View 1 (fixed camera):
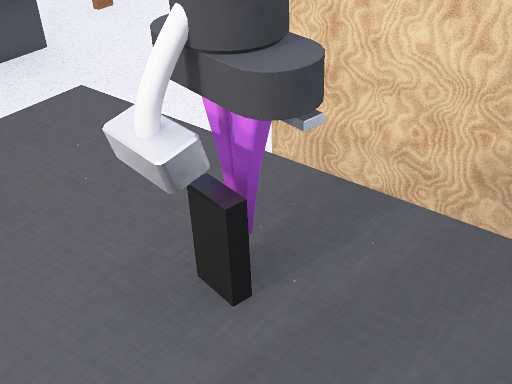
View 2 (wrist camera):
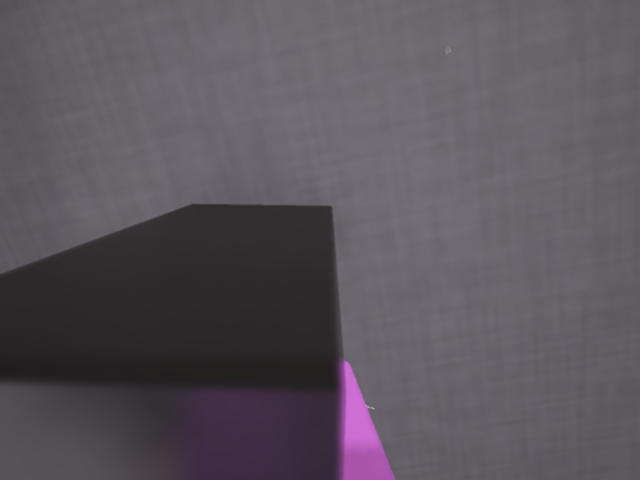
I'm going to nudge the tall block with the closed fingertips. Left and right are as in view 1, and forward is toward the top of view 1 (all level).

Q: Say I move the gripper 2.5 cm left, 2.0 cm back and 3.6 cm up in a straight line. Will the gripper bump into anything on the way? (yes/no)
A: yes
